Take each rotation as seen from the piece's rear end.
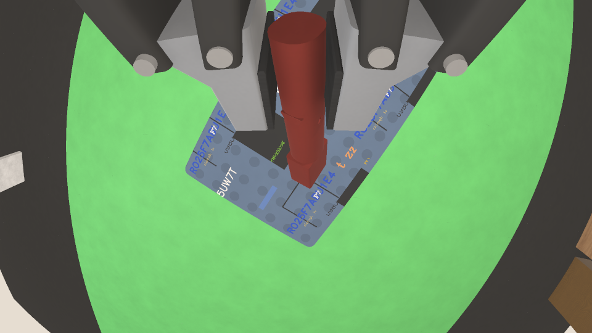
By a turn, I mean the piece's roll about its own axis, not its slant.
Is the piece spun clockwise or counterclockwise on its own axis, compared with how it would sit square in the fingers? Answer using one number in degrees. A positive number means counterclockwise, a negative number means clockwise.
-32

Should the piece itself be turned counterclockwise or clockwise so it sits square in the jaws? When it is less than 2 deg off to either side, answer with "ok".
Counterclockwise
